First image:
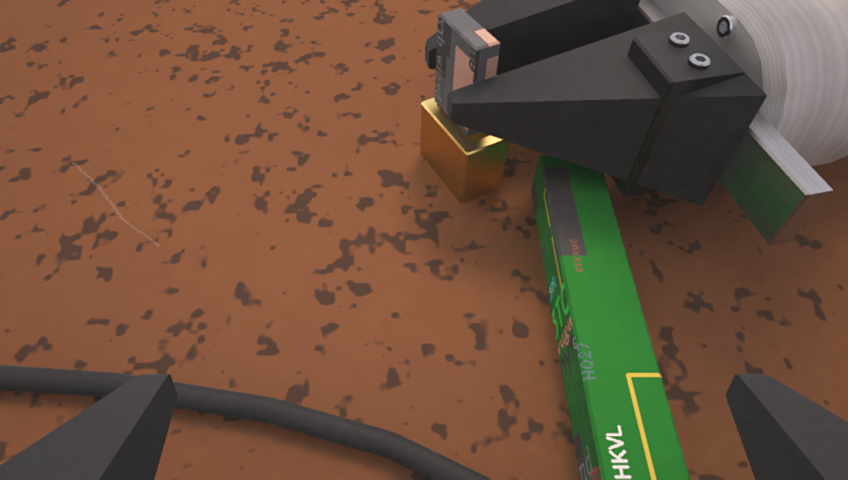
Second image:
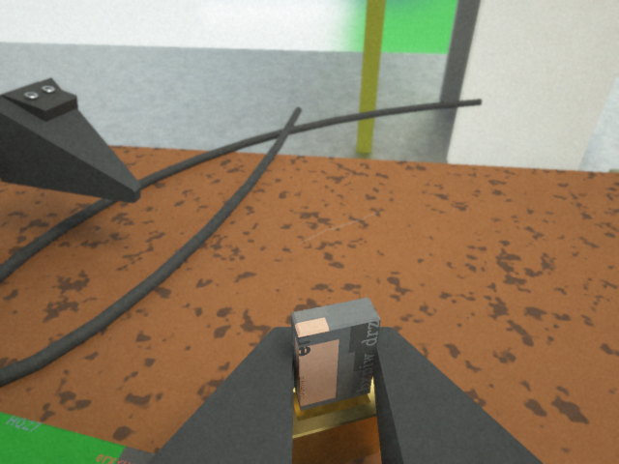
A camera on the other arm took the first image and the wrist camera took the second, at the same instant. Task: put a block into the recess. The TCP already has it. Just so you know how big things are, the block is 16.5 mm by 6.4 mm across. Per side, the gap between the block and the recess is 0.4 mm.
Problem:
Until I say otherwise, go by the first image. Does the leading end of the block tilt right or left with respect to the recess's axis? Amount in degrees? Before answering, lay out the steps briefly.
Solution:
Leading end at [460, 115]
20 mm back along its center line: [466, 48]
If it were straight, that would be at [466, 48]
The difference has a component of 0.2 px left
At about 4.27 px/mm, that's 0.2 / 4.27 = 0.0 mm
Its back end leans asin(0.0 / 20) = 0° that way
Answer: 0°
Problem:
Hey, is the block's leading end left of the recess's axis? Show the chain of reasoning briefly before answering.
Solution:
Leading end at [460, 115], recess at [464, 118]
Gap along the axis ≈ 1.0 mm
Pushed straight in, it lands at [460, 118]
Its miss has a component of 4.3 px left
Scale that way ≈ 3.82 px/mm
Offset = 4.3 / 3.82 = 1.1 mm
Answer: Yes
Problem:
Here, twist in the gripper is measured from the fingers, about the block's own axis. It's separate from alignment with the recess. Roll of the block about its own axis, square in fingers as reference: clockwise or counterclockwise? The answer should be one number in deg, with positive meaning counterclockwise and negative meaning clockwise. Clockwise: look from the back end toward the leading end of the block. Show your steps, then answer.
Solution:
Across its leading end, its midline runs from [451, 118] to [469, 112]
Square in the fingers, that would run from [450, 117] to [470, 114]
So it's rolled about 15° counterclockwise
Answer: 15
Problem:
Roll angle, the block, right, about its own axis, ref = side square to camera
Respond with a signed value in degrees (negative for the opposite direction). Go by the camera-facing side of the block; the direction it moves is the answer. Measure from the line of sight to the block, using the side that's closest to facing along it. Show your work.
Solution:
Across its leading end, its midline runs from [451, 118] to [469, 112]
Square to the camera, that would run from [450, 114] to [471, 116]
So it's rolled about 35° right
Answer: 35
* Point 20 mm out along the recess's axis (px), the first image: [471, 52]
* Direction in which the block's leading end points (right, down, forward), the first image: [-0.02, 0.63, 0.78]
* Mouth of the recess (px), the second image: [330, 397]
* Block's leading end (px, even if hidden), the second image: [331, 390]
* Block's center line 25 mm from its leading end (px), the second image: [335, 316]
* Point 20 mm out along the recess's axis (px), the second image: [333, 341]
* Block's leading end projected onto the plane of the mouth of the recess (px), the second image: [331, 393]
